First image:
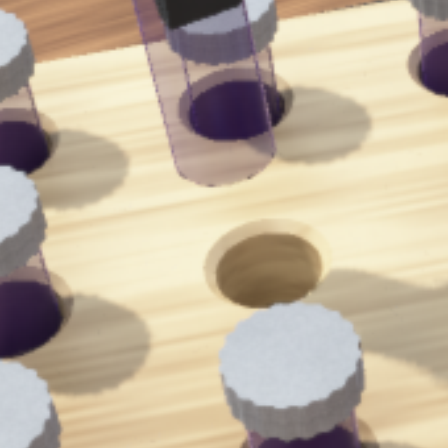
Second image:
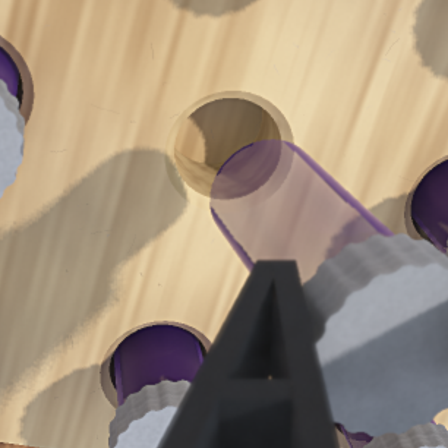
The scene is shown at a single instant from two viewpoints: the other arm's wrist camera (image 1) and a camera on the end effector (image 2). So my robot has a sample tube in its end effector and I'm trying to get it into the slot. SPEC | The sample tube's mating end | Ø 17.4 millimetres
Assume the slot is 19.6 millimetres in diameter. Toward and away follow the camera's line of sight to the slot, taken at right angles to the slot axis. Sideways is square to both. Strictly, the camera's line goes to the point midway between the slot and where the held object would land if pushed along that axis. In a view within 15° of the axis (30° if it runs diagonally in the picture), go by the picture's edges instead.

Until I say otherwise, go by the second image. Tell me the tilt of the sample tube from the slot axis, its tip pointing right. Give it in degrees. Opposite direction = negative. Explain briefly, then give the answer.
Tip at (262, 191)
30 mm back along its center line: (345, 286)
If it were straight, that would be at (310, 289)
The difference has a component of 33.0 px right
At about 8.21 px/mm, that's 33.0 / 8.21 = 4.0 mm
Its rear end leans asin(4.0 / 30) = 8° that way, so its tip points left
Final answer: -8
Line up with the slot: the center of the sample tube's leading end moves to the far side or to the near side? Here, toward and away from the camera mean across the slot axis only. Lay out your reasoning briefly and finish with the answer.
The second image: tip at (262, 191), slot at (229, 153)
The first image: tip at (226, 160), slot at (267, 262)
Let g be the gap along the axis, d the offset away from the second image's camera, and s the offset to the right in the second image
s ≈ 2.2 mm
In the second image it looks 7.2 mm out along the axis: 0.4 g + 0.92 d - 0.02 s = 7.2
In the first image it looks 18.3 mm out along the axis: 0.72 g + 0.46 d + 0.52 s = 18.3
Solving: g = 26.0 mm, d = -3.4 mm
Final answer: Far side
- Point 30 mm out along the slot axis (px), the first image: (245, 135)
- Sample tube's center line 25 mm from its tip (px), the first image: (196, 32)
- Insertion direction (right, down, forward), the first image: [0.08, 0.72, 0.69]
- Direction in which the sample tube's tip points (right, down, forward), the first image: [0.14, 0.80, 0.58]
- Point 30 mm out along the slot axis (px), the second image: (262, 226)
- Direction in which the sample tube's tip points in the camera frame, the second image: [-0.29, -0.38, 0.88]
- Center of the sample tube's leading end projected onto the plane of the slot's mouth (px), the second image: (234, 133)
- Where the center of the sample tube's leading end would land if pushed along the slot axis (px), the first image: (246, 267)
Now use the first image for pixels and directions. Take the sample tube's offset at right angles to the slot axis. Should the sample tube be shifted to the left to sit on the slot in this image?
No
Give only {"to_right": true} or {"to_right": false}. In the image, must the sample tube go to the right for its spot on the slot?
{"to_right": true}
